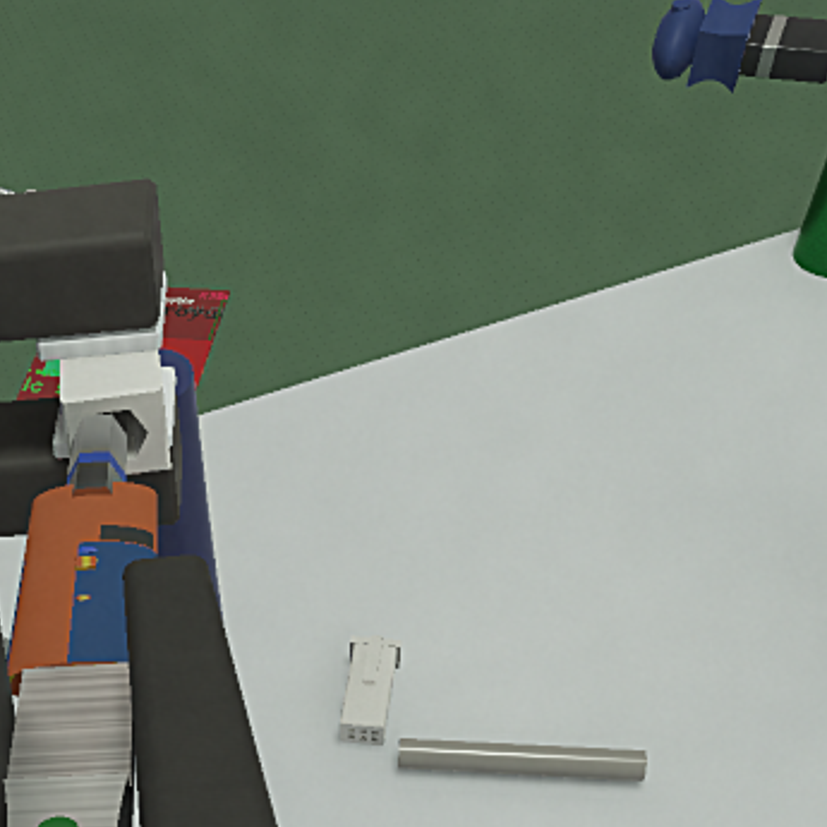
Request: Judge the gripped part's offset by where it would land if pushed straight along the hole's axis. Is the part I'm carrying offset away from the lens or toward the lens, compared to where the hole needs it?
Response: It's offset toward the lens.
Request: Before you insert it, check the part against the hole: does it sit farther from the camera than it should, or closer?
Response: Closer
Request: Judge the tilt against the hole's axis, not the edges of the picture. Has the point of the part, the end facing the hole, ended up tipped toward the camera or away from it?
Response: Away from it
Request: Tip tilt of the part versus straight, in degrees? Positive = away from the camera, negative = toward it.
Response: +7°
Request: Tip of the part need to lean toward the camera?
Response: Yes
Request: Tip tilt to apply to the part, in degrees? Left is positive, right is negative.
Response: +3°
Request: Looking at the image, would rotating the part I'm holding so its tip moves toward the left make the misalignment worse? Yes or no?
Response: No
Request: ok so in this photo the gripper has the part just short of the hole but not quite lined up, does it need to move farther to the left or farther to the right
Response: farther to the right
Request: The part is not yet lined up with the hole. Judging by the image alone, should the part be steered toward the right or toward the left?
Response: Toward the right
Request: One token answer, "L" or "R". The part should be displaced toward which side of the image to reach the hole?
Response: R
